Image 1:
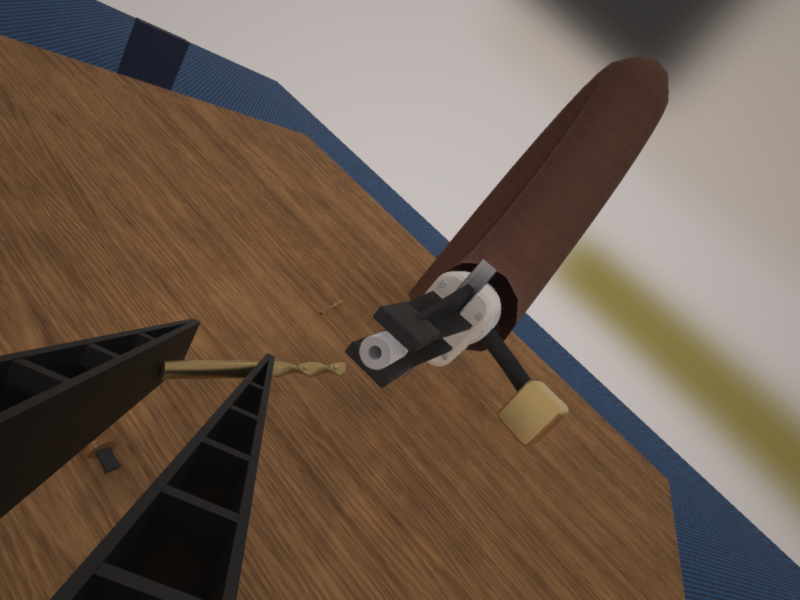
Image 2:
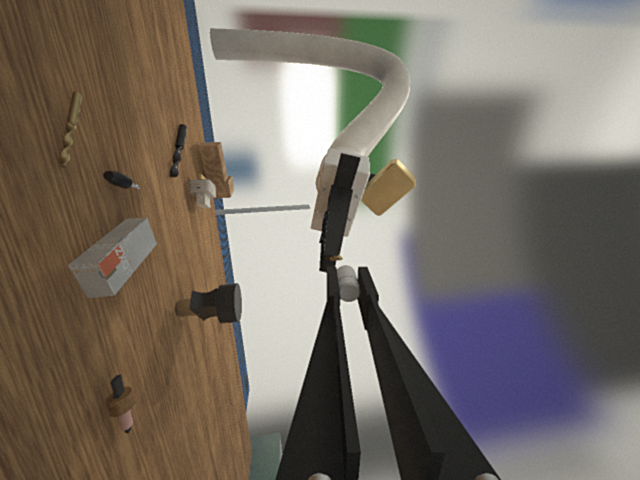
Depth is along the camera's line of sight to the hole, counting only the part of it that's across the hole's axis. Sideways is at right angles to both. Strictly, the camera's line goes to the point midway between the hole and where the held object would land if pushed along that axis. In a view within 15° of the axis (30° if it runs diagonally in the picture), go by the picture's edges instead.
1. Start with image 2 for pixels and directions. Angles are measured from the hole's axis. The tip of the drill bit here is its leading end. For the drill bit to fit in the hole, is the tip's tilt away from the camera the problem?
No

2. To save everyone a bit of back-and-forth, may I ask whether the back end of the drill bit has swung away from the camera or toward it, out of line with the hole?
Away

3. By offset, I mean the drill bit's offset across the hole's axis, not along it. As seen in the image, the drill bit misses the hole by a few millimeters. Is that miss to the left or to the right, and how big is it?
To the left, 1.2 mm

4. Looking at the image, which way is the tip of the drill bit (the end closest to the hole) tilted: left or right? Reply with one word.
right

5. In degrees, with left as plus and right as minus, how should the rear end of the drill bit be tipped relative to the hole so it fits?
-13°

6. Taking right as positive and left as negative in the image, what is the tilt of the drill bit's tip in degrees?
13°
